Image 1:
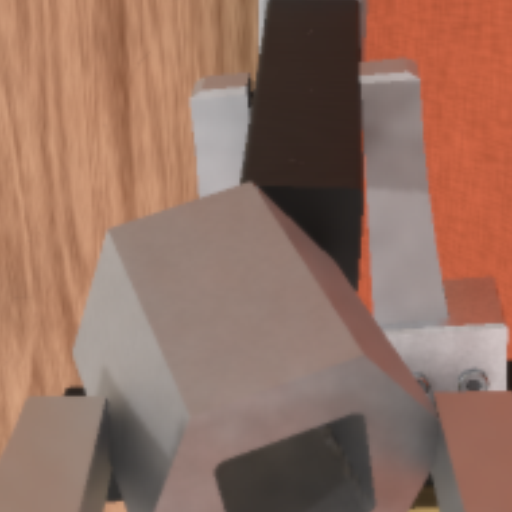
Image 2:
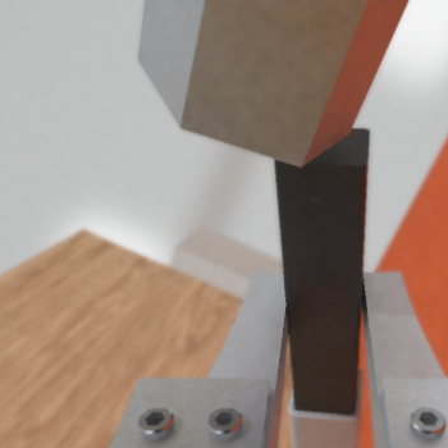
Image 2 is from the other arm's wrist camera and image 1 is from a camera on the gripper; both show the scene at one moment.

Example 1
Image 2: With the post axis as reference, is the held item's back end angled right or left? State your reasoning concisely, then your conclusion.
Leading end at (249, 101)
10 mm back along its center line: (271, 23)
If it were straight, that would be at (240, 15)
The difference has a component of 31.1 px right
At about 8.5 px/mm, that's 31.1 / 8.5 = 3.7 mm
Its back end leans asin(3.7 / 10) = 22° that way, so its leading end points left
Answer: right
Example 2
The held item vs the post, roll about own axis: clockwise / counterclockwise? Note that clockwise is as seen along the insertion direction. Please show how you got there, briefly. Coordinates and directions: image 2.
Across its leading end, its midline runs from (144, 64) to (342, 134)
Matched to the post, that would run from (149, 58) to (342, 141)
So it's rolled about 9° counterclockwise
Answer: counterclockwise
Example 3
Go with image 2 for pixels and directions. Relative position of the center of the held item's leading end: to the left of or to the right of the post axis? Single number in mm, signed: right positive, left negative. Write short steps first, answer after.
Leading end at (249, 101), post at (324, 144)
Gap along the axis ≈ 7.0 mm
Pushed straight on, it lands at (254, 152)
Its miss has a component of 69.8 px left
Scale that way ≈ 7.06 px/mm
Offset = 69.8 / 7.06 = 9.9 mm
Answer: -9.9
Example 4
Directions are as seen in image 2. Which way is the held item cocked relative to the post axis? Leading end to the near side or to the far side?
far side
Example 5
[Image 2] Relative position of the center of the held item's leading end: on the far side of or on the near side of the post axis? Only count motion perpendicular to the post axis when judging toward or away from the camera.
near side
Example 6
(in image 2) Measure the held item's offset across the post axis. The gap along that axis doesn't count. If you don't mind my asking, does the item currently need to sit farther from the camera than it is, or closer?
farther
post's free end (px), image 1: (300, 242)
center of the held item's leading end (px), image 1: (204, 304)
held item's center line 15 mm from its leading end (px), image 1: (251, 397)
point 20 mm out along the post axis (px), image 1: (293, 358)
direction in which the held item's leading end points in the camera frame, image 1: [-0.33, -0.66, 0.67]
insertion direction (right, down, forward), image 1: [0.05, -0.67, 0.74]
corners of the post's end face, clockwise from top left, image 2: (287, 125), (370, 128), (366, 165), (272, 162)
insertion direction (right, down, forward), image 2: [0.01, 0.75, 0.66]
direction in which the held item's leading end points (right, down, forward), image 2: [-0.36, 0.65, 0.67]
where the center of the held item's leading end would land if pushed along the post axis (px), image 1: (211, 268)
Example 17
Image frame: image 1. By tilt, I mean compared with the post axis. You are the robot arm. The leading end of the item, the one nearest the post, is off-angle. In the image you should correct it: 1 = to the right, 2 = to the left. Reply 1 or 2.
1
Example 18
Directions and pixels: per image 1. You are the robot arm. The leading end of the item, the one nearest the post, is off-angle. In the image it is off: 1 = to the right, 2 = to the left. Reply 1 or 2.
2
